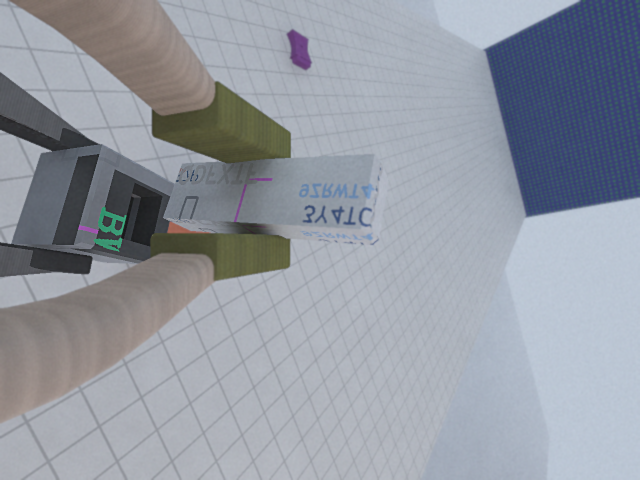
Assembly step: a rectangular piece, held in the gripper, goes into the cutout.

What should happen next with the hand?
Swing the rectangular piece's tail end 2.9° up in the image and 5.7° farther from the camera, pivoting on its tip. Roll it 3.9° counterclockwise, as seen from its tail end. Shift the rectangular piece 4.9 mm down in the image and 2.2 mm closer to the camera. Then guide it straight in.

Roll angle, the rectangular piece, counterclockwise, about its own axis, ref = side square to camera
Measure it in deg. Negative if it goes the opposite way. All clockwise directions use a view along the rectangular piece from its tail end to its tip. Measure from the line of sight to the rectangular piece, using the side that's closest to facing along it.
-24.6

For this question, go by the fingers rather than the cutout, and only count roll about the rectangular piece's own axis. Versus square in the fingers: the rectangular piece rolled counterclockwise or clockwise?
Clockwise

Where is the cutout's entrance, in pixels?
(143, 215)

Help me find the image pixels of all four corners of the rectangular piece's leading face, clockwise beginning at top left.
(181, 169), (200, 182), (186, 225), (164, 215)

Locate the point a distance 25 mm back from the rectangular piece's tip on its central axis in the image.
(250, 198)

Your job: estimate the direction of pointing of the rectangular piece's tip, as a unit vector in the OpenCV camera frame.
[-0.89, -0.07, 0.44]

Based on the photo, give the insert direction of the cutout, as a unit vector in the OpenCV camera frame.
[-0.93, -0.01, 0.36]

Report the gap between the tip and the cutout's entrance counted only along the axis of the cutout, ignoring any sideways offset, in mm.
14.6

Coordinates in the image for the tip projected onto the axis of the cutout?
(179, 214)

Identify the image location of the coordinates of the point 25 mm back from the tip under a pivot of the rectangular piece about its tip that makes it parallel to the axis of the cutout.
(255, 194)

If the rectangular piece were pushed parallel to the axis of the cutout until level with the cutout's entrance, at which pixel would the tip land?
(147, 199)

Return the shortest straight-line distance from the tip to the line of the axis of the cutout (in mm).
5.4
